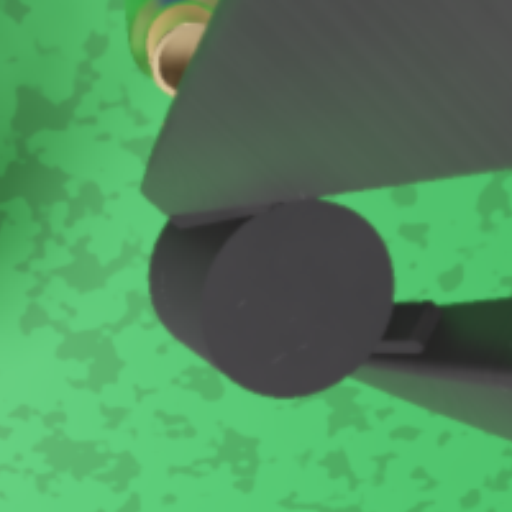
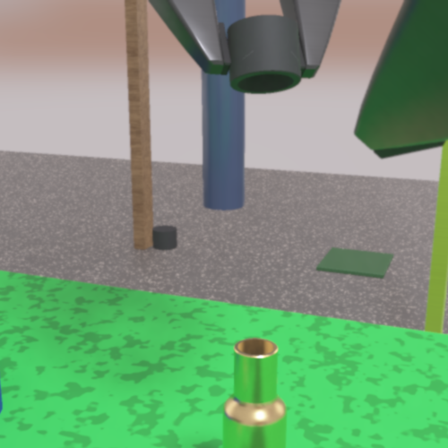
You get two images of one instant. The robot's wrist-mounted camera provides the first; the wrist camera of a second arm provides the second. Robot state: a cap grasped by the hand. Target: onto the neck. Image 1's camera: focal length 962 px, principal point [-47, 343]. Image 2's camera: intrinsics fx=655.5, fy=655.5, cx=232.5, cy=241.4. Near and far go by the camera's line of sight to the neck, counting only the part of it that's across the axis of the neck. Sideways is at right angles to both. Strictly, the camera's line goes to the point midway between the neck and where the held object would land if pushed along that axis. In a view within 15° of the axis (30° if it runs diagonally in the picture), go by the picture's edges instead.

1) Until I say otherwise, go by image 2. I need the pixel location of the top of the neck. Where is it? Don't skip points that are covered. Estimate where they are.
[255, 346]
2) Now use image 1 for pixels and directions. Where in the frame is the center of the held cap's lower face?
[232, 269]
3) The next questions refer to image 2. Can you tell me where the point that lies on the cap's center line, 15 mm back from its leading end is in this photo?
[262, 33]
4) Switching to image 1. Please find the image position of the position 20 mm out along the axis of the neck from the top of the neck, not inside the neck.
[199, 91]
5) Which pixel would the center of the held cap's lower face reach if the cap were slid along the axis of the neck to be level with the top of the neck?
[179, 76]
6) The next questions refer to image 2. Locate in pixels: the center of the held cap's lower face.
[265, 83]
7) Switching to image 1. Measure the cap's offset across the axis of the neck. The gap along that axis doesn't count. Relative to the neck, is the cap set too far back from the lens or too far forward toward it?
Too far back from the lens, 1.9 mm.
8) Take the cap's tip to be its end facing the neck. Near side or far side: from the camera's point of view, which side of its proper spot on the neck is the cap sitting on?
Far side
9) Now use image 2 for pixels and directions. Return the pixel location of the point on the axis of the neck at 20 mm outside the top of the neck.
[256, 290]
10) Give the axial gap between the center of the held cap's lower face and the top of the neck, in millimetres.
85.7 mm
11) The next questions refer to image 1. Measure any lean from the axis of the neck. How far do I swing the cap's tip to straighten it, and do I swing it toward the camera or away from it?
8°, toward the camera
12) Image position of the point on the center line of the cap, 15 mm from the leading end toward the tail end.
[293, 299]
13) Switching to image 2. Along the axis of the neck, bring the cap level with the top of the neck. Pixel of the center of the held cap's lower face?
[260, 350]
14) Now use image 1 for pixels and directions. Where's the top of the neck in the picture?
[190, 62]
